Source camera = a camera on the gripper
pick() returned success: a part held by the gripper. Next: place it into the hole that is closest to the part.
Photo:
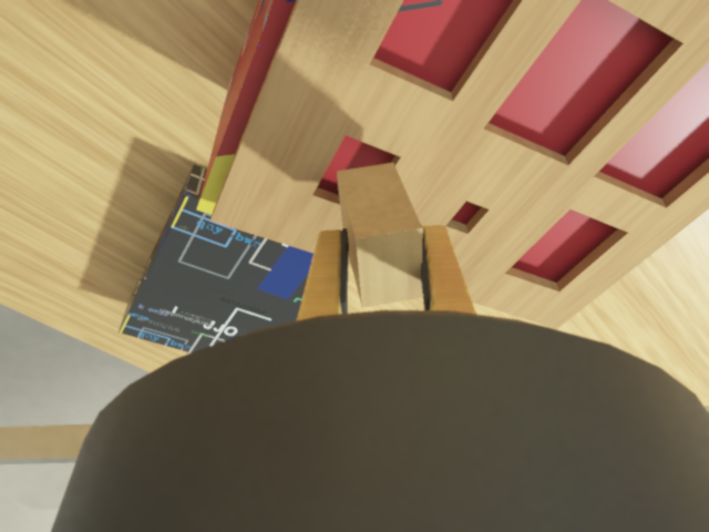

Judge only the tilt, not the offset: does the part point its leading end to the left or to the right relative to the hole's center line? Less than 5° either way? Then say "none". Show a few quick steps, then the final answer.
Leading end at [367, 201]
20 mm back along its center line: [386, 256]
If it were straight, that would be at [369, 267]
The difference has a component of 16.2 px to the right
At about 4.99 px/mm, that's 16.2 / 4.99 = 3.2 mm
Its tail end leans asin(3.2 / 20) = 9° that way, so its leading end points to the left
Final answer: left

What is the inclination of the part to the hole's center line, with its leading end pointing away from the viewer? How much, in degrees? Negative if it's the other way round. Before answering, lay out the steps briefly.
Leading end at [367, 201]
20 mm back along its center line: [386, 256]
If it were straight, that would be at [369, 267]
The difference has a component of 9.5 px toward the viewer
At about 3.35 px/mm, that's 9.5 / 3.35 = 2.8 mm
Its tail end leans asin(2.8 / 20) = 8° that way, so its leading end points away from the viewer
Final answer: +8

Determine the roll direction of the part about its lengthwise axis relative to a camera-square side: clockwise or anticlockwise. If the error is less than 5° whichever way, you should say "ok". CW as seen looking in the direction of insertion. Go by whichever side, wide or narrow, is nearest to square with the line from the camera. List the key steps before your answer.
Across its leading end, its midline runs from [340, 205] to [394, 197]
Square to the camera, that would run from [341, 210] to [393, 192]
So it's rolled about 12° clockwise
Final answer: clockwise

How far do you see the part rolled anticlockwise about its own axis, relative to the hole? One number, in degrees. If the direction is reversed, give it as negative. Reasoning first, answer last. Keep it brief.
Across its leading end, its midline runs from [340, 205] to [394, 197]
Matched to the hole, that would run from [342, 193] to [391, 208]
So it's rolled about 29° anticlockwise
Final answer: +29

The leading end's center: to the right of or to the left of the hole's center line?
right

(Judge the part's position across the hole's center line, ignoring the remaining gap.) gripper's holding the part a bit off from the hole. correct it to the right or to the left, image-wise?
to the left

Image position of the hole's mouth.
[355, 176]

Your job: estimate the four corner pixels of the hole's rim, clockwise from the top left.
[345, 135], [401, 156], [364, 213], [312, 195]

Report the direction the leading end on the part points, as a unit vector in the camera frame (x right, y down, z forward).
[-0.17, -0.63, 0.76]

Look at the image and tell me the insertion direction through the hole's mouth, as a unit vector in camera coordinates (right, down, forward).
[-0.01, -0.75, 0.67]

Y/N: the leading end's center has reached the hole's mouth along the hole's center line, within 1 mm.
no

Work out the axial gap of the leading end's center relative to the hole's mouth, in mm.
8.1

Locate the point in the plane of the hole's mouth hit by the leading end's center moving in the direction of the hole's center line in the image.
[366, 177]

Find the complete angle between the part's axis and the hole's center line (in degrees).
12
